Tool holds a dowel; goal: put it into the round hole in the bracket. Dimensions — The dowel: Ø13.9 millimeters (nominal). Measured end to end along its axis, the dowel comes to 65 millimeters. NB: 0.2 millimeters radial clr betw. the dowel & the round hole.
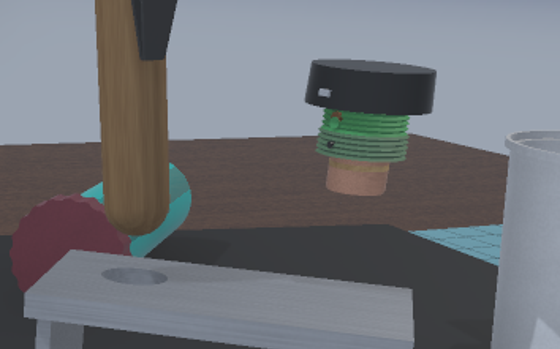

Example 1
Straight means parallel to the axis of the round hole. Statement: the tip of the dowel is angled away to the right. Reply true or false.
true
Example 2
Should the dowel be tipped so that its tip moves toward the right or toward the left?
Its tip should move toward the left.
